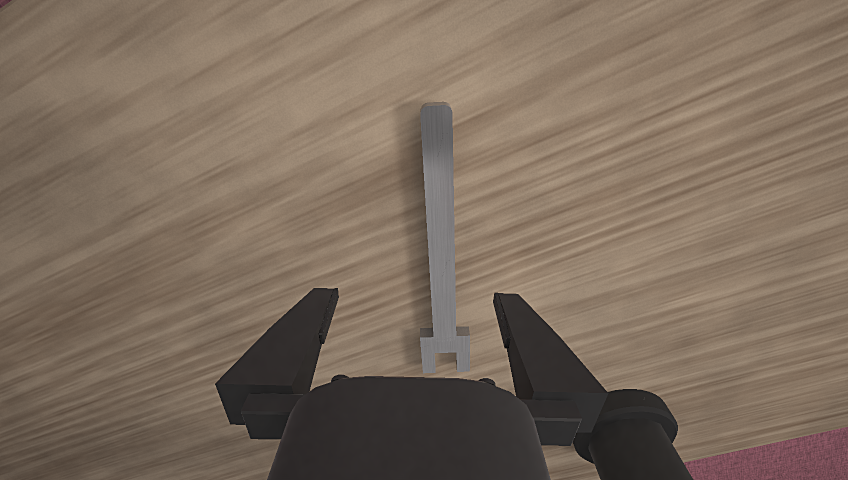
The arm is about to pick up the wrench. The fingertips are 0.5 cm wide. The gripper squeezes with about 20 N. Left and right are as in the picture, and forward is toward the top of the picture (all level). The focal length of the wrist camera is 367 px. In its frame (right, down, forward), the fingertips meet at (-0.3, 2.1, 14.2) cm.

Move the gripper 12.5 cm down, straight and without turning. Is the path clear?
No

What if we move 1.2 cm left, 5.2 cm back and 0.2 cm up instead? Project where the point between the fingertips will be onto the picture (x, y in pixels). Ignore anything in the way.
(391, 387)

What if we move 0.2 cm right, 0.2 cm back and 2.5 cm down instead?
(421, 264)
